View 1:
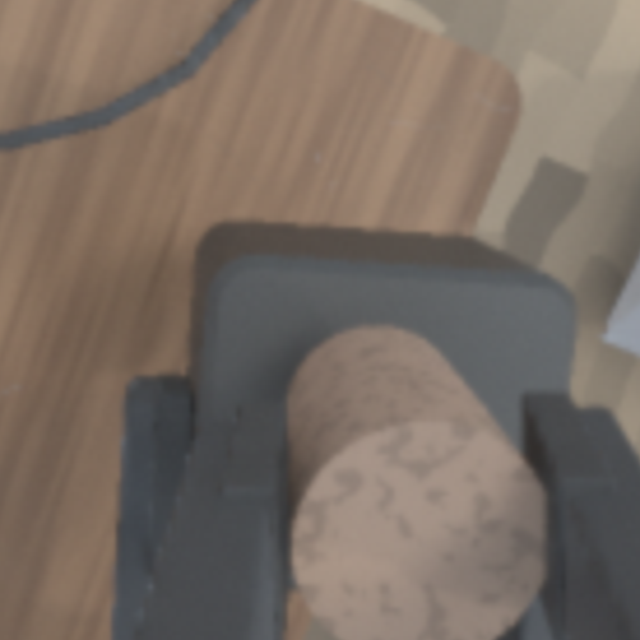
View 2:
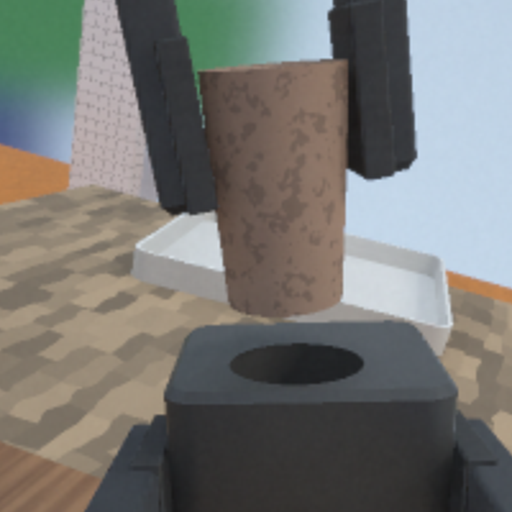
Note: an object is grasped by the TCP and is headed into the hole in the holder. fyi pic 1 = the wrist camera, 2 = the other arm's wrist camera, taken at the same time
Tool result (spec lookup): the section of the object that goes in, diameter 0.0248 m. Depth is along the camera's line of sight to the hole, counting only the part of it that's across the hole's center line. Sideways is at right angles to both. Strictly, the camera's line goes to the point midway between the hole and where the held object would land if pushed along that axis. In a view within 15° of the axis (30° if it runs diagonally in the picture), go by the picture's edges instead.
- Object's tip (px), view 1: (373, 410)
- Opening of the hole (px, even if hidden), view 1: (366, 484)
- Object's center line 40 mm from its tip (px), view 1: (419, 537)
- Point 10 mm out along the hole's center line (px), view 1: (378, 506)
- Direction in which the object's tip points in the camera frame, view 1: [-0.05, -0.31, 0.95]
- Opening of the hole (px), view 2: (296, 362)
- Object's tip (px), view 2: (285, 298)
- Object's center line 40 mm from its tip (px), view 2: (273, 78)
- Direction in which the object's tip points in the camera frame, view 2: [0.08, 0.89, 0.45]
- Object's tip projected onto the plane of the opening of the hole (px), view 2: (285, 343)
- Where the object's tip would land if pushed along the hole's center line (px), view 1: (362, 394)
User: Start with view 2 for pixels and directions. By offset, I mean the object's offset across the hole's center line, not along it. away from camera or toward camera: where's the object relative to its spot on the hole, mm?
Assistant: away from camera, 12.7 mm
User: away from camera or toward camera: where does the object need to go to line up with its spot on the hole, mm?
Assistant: toward camera, 12.7 mm
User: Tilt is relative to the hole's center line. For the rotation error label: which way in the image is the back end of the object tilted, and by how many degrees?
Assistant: Left, 2°
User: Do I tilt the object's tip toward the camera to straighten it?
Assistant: Yes.
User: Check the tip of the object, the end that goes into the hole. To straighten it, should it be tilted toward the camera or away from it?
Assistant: Toward the camera
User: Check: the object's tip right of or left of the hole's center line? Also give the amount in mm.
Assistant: Left, 2.1 mm
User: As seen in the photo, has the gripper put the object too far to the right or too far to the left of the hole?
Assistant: It has put it too far to the left.
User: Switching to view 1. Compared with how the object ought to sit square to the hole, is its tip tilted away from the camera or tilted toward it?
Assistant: Toward it
